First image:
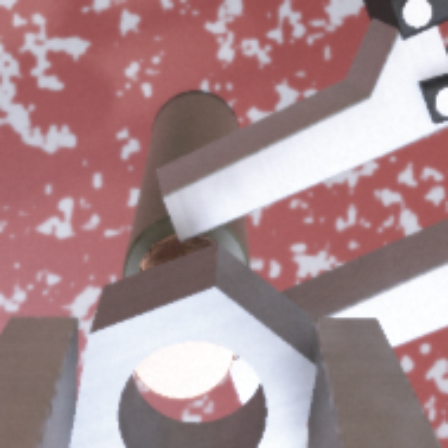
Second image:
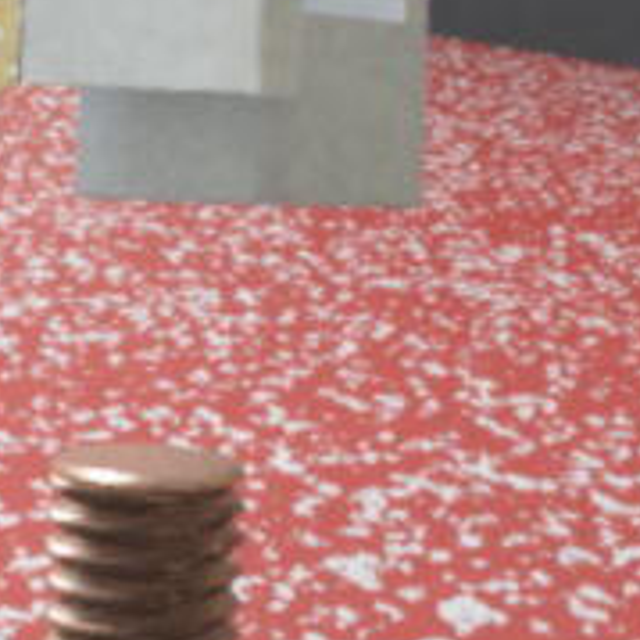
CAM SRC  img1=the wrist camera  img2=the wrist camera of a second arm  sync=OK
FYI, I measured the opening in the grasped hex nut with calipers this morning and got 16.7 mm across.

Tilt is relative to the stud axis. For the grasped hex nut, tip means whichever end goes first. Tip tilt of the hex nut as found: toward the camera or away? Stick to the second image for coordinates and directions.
As found, the tip is tilted 2° toward the camera.

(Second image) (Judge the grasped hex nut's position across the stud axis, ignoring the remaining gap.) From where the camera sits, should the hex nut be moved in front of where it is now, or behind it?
behind

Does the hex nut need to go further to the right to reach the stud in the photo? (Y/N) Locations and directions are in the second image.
N

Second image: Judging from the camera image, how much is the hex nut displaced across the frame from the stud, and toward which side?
6.5 mm toward the right

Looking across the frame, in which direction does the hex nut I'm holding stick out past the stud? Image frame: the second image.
To the right.
